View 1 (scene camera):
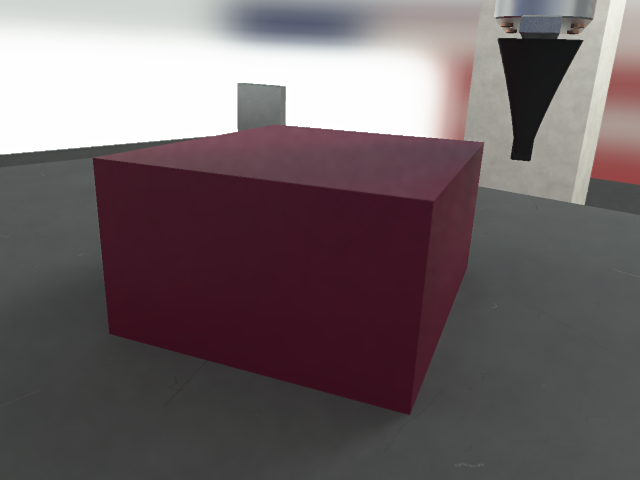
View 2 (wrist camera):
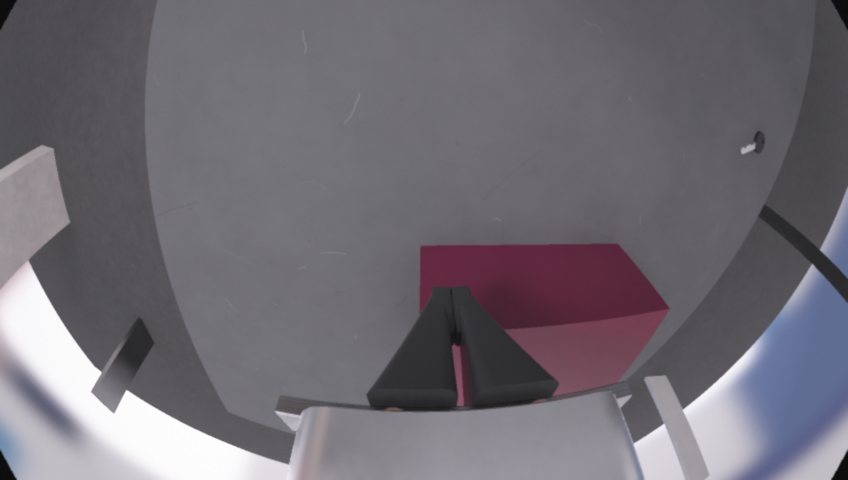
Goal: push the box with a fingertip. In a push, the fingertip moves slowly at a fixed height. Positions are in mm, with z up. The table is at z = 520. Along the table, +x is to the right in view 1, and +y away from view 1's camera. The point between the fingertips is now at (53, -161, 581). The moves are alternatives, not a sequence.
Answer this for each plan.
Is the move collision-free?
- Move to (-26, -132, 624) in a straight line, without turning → Yes
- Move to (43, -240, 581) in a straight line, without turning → Yes
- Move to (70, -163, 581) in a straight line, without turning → Yes
